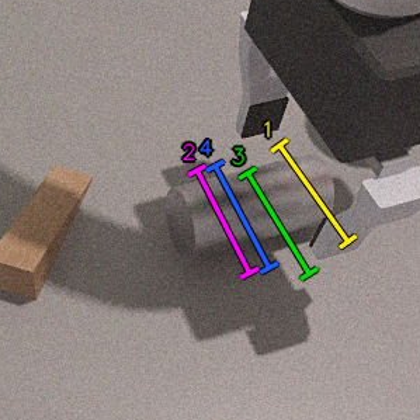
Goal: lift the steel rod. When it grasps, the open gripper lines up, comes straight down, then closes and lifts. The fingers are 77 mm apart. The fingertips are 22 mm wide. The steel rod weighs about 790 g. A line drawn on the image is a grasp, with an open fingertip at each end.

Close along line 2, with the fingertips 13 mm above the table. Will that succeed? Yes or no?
Yes
